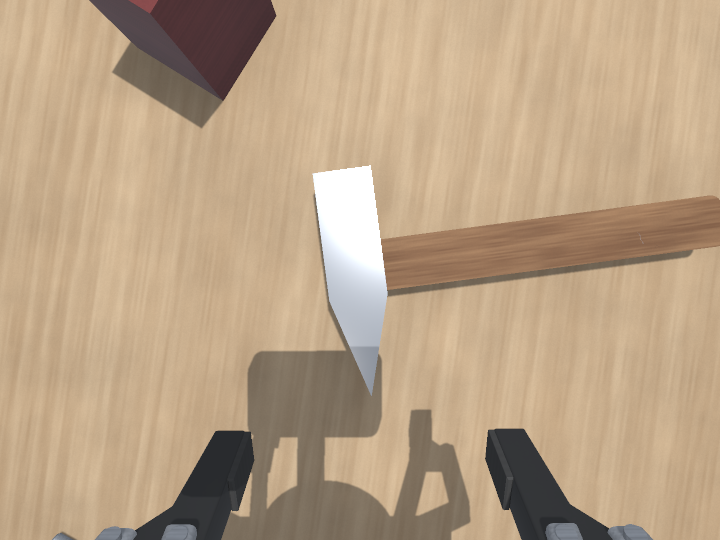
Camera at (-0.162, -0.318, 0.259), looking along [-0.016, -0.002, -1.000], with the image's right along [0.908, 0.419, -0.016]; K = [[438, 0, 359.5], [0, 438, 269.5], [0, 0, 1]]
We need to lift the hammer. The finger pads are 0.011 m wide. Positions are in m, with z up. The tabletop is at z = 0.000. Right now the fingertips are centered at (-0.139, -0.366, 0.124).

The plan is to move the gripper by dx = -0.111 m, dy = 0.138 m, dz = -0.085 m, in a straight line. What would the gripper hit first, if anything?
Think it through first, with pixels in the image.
Path of the gripper's tip: (369, 444) to (283, 38)
Height above the table: 0.124 m to 0.039 m
After 0.175 m, a finger hits the box at (191, 56).
Answer: The box

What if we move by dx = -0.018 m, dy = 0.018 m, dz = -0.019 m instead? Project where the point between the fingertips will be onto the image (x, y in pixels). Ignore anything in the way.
(343, 355)

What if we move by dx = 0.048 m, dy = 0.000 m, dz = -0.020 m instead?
(492, 480)

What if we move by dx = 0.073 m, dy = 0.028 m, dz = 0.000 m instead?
(624, 463)

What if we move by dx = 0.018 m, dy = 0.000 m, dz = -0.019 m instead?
(415, 445)
